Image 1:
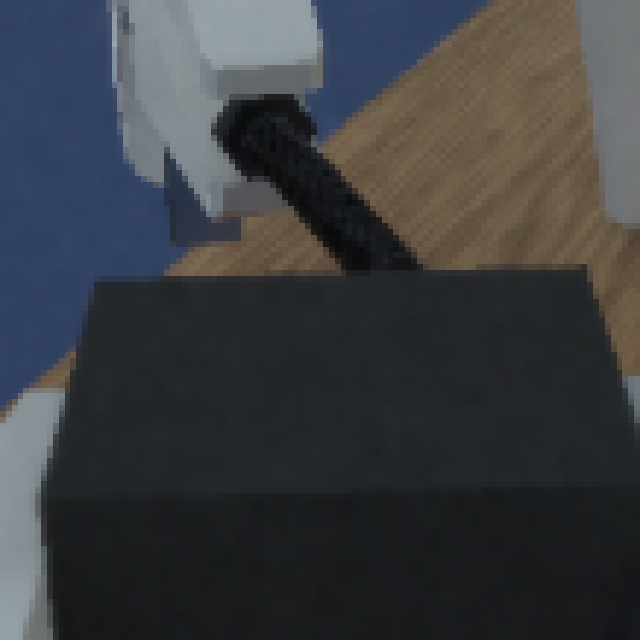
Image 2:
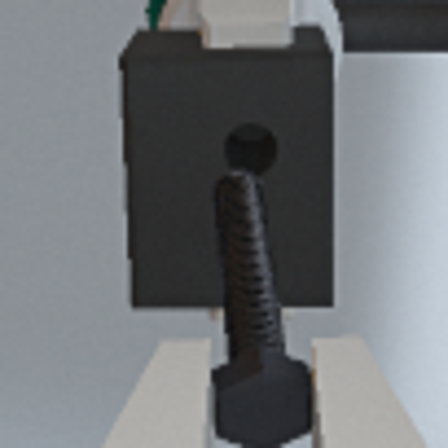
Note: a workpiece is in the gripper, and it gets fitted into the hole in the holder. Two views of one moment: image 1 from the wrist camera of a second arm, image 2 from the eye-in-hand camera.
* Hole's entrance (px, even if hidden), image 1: [408, 397]
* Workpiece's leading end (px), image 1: [398, 285]
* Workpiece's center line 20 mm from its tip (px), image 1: [318, 193]
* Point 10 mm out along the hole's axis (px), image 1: [402, 337]
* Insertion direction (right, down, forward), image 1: [-0.03, 0.40, -0.92]
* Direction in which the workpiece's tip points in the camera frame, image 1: [0.32, 0.42, -0.85]
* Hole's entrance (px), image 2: [250, 150]
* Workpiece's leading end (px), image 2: [237, 189]
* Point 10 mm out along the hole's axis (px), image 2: [250, 166]
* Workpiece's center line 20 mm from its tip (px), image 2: [249, 295]
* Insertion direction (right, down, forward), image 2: [0.03, -0.26, 0.97]
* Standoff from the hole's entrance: 23.0 mm
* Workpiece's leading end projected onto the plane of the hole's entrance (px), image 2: [238, 148]
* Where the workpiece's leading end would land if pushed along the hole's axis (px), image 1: [411, 416]

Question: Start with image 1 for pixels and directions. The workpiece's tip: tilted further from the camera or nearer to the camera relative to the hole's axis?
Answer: Further

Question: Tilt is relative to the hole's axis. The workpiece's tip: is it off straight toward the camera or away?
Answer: Away, by 5.5°.

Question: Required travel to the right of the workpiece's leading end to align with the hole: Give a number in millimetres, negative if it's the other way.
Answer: -0.1

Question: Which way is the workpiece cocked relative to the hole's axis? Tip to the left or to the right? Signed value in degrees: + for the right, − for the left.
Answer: +20.0

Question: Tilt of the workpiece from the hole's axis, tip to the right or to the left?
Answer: Right

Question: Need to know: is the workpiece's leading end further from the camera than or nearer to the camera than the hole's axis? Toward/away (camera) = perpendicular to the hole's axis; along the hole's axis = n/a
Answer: Further

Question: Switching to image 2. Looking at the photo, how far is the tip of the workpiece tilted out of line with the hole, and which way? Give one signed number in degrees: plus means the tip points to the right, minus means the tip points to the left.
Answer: -4.3°

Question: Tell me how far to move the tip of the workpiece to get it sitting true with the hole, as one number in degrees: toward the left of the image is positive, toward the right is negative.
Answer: -4.3°
